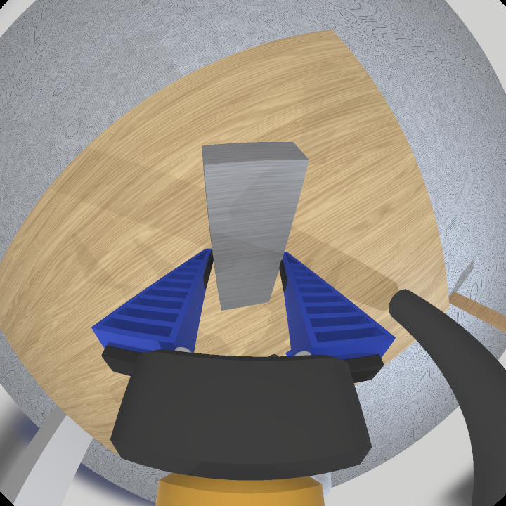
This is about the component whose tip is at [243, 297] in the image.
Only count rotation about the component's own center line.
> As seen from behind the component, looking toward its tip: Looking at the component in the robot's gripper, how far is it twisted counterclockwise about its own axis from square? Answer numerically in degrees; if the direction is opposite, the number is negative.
+14

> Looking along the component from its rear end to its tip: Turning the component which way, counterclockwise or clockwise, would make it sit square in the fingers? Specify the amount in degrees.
14 degrees clockwise

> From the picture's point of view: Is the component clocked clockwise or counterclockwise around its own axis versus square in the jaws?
counterclockwise
